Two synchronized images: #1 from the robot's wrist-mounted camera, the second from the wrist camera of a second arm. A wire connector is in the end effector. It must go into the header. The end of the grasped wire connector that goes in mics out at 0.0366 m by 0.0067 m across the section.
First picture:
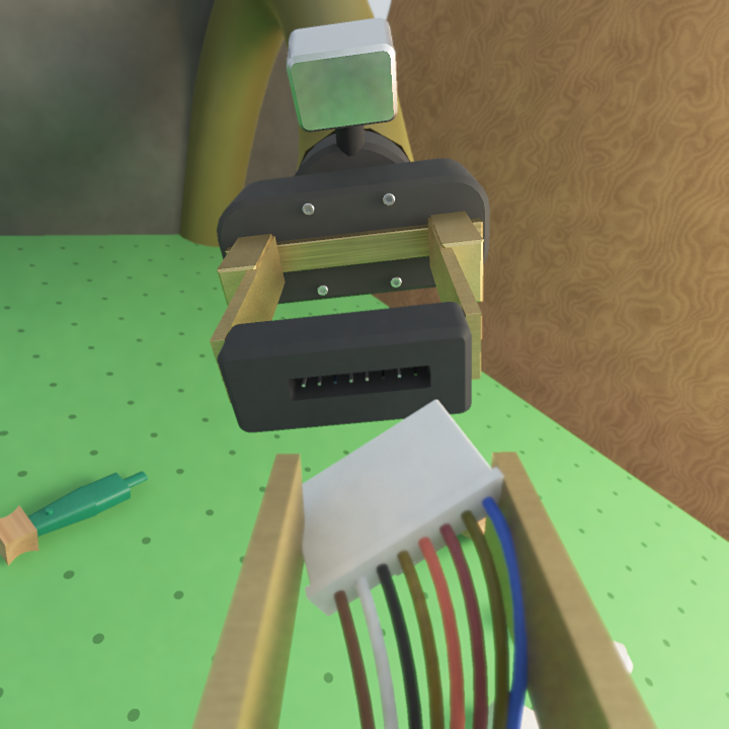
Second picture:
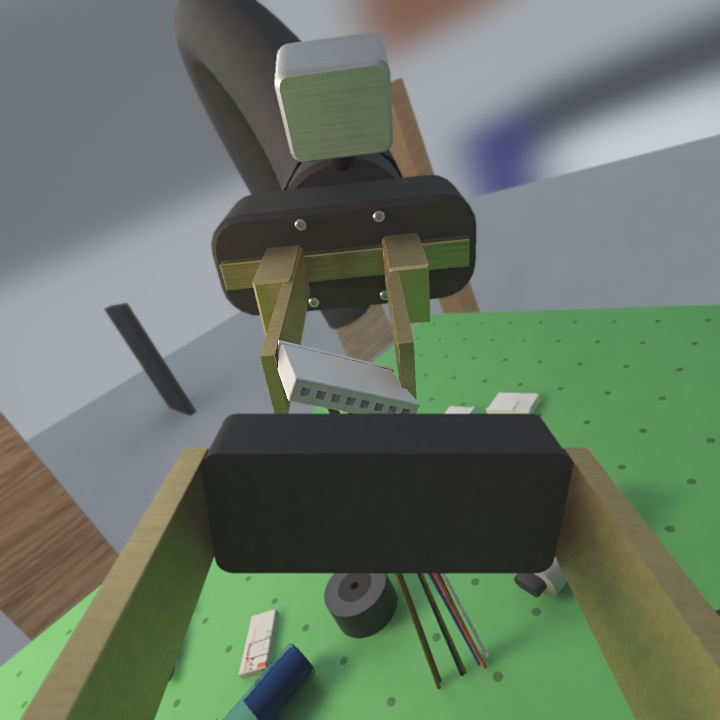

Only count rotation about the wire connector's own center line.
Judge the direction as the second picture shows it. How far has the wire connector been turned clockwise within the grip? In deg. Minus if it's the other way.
+27.3
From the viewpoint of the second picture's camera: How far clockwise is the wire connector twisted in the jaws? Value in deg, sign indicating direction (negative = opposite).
+27.3
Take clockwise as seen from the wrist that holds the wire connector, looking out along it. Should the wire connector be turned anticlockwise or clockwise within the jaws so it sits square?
Clockwise
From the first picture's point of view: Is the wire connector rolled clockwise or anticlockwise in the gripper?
Anticlockwise
